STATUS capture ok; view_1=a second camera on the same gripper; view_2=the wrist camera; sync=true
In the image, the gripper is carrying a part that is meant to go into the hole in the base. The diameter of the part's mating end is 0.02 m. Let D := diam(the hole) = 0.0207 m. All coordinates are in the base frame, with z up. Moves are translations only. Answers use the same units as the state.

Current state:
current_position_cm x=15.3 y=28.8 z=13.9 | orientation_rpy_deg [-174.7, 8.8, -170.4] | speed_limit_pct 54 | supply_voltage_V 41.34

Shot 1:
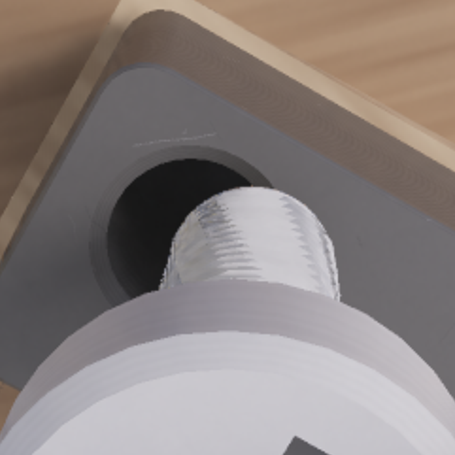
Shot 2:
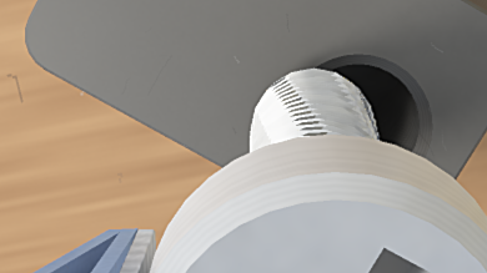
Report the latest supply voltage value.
41.34 V

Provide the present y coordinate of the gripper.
28.8
